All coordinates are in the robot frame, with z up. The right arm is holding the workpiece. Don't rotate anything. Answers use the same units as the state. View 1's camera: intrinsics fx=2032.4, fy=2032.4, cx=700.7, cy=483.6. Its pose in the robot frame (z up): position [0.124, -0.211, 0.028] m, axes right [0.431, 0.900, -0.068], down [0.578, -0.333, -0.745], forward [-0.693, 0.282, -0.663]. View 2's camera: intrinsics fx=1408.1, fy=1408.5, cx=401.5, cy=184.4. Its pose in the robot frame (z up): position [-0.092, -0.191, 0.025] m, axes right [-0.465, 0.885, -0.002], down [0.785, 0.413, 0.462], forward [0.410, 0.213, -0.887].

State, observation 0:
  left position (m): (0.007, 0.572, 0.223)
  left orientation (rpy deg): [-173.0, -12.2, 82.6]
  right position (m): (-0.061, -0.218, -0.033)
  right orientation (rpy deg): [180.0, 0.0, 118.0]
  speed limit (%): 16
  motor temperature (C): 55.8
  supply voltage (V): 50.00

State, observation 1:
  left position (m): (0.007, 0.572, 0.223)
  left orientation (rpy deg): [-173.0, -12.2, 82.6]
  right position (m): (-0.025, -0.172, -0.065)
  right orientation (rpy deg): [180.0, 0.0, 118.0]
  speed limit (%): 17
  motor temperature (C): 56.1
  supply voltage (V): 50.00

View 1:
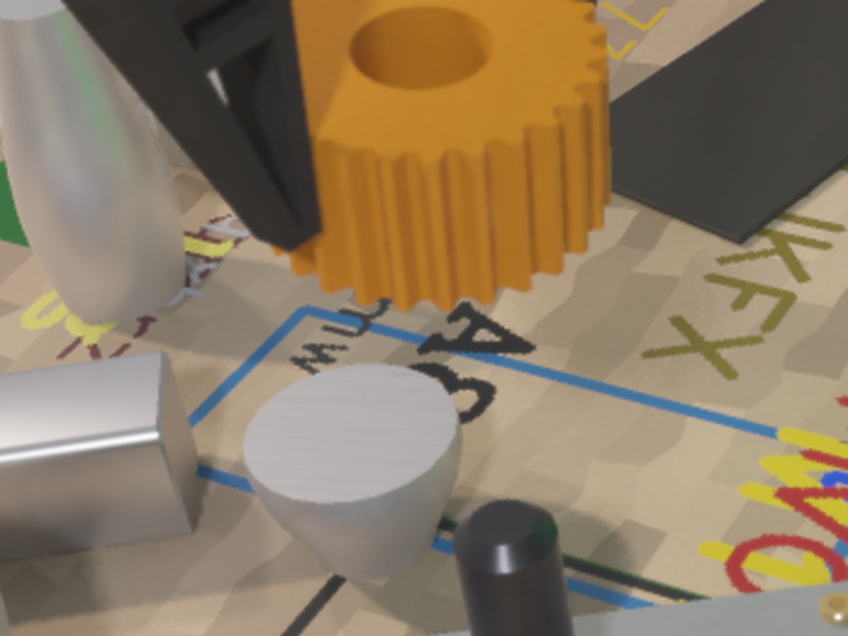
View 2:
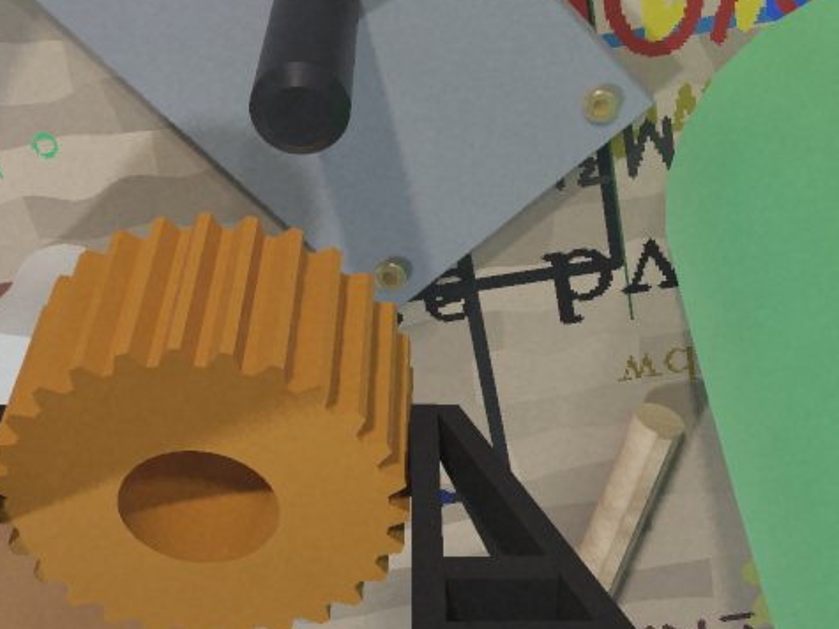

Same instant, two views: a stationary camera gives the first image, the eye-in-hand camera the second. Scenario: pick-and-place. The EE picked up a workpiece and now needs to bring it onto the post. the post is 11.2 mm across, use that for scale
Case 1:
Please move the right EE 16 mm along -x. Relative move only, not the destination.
(-0.016, 0.000, 0.000)
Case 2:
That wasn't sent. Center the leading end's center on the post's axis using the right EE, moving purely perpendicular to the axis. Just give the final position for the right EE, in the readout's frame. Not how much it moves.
(-0.029, -0.170, -0.065)
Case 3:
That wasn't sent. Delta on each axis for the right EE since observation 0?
(0.036, 0.046, -0.032)
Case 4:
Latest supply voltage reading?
50.00 V
